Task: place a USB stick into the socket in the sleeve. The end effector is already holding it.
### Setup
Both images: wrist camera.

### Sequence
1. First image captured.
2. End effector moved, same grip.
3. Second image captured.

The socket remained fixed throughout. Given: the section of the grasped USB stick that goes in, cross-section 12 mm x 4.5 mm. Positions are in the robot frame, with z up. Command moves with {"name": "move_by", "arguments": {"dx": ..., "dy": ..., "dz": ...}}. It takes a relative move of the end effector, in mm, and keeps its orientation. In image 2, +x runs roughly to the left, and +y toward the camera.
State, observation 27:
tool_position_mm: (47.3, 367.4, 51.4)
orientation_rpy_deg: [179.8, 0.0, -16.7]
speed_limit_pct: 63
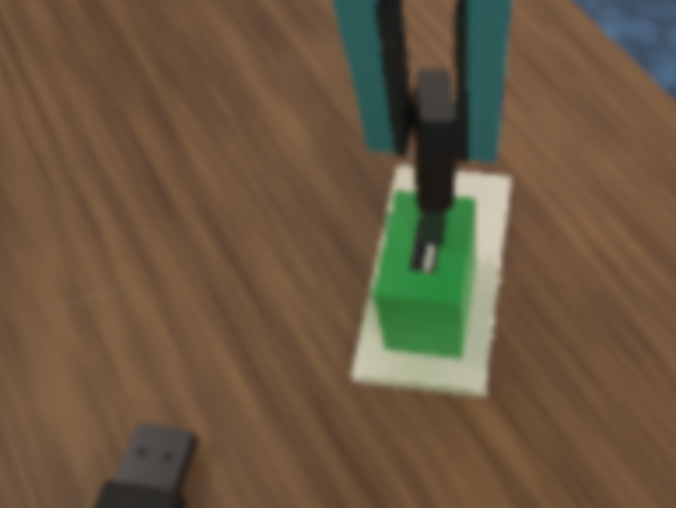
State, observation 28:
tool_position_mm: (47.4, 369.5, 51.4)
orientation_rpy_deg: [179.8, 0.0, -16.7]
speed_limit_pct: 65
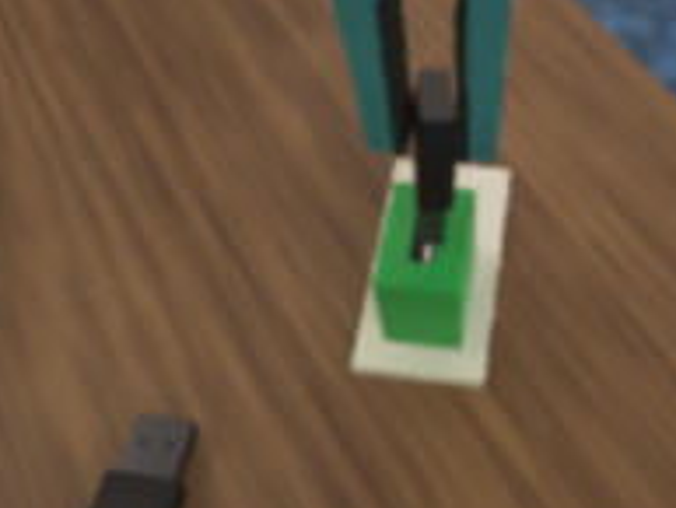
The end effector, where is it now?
(47.4, 369.5, 51.4)

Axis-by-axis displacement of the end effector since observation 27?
(0.1, 2.1, 0.0)

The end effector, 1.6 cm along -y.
{"name": "move_by", "arguments": {"dx": 0.0, "dy": -16.0, "dz": 0.0}}
